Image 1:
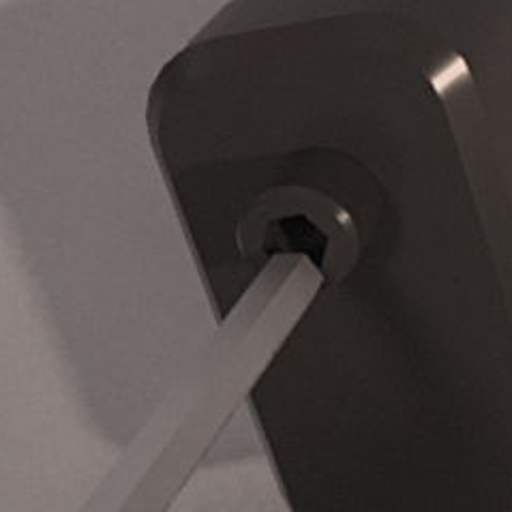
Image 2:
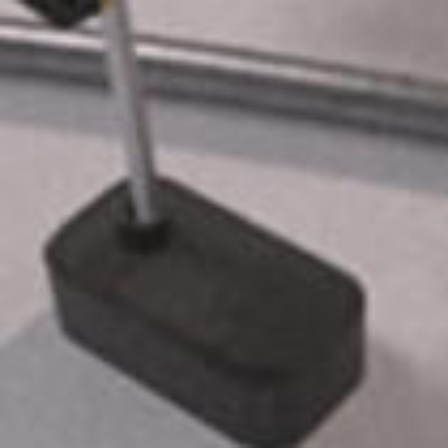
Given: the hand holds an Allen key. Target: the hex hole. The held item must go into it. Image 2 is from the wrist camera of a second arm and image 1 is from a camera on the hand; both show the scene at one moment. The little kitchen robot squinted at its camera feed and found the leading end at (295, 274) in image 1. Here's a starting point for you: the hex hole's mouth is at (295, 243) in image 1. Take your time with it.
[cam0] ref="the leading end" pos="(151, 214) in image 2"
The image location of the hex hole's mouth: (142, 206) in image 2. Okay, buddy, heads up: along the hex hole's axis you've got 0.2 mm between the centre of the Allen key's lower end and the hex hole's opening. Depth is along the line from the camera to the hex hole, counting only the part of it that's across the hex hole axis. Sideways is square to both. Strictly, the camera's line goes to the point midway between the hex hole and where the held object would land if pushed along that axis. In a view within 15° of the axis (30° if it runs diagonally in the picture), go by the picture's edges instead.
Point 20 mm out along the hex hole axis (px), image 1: (126, 490)
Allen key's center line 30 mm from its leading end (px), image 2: (116, 26)
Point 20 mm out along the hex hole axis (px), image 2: (124, 84)
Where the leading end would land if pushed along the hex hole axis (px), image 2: (151, 215)
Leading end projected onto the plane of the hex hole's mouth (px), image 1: (296, 272)

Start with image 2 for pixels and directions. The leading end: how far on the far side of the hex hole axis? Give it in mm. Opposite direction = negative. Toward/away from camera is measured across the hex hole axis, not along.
-2.0

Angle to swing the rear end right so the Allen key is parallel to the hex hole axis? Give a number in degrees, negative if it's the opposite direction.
+2

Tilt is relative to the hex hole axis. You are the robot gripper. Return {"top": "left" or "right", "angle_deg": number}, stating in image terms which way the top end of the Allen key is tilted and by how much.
{"top": "left", "angle_deg": 2}

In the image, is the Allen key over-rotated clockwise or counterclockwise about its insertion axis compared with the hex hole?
clockwise

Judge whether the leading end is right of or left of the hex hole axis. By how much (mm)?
Right, 1.0 mm

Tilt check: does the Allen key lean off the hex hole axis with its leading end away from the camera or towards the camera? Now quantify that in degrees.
0 degrees

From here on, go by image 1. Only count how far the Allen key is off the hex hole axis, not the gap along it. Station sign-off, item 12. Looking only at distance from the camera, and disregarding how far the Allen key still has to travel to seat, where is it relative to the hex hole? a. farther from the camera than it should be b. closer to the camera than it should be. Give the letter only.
a

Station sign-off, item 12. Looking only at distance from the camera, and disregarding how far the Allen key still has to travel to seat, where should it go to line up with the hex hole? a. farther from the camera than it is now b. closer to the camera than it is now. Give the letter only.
b
